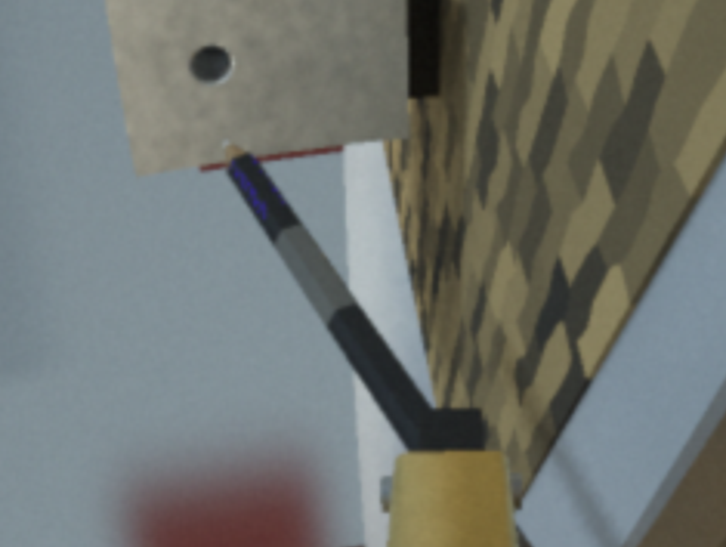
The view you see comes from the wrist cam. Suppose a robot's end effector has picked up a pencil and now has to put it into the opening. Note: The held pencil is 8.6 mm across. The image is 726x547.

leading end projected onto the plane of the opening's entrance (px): (227, 90)
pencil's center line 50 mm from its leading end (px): (301, 253)
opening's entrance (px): (211, 64)
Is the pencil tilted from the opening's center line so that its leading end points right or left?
left
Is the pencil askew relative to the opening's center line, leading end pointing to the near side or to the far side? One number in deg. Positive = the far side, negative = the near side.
-9
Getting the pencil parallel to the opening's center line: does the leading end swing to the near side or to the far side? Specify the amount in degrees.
far side, 9°
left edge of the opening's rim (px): (191, 64)
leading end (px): (225, 141)
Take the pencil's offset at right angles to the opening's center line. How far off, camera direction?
8 mm too far from the camera.
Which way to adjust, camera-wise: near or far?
Near.
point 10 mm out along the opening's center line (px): (210, 73)
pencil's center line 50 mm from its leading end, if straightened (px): (222, 226)
